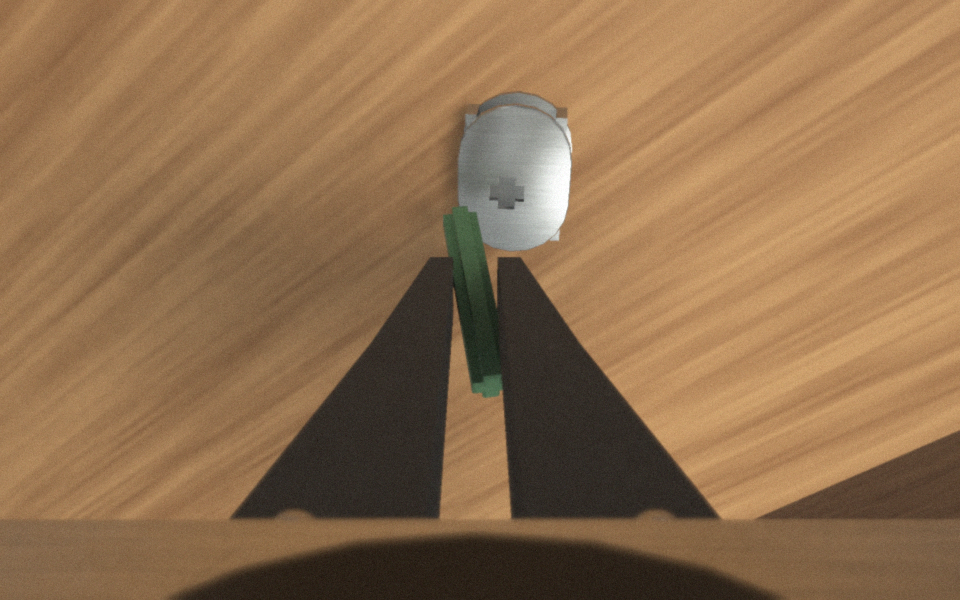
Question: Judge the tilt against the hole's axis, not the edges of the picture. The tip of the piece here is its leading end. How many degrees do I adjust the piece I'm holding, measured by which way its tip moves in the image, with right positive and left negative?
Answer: 18°

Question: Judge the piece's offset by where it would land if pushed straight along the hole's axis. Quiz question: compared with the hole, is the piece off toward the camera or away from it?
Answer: Away from it

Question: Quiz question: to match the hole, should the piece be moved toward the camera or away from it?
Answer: Toward it

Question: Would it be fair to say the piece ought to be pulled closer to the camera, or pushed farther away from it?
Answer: pulled

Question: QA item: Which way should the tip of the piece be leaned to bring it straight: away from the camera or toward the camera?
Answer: The tip should be leaned 19° away from the camera.

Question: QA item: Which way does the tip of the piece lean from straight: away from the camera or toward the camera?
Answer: The tip leans 19° toward the camera.

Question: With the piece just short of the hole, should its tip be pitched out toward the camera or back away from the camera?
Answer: Back away from the camera

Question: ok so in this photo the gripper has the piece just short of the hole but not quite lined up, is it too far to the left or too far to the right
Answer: too far to the left

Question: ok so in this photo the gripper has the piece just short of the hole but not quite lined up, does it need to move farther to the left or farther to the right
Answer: farther to the right
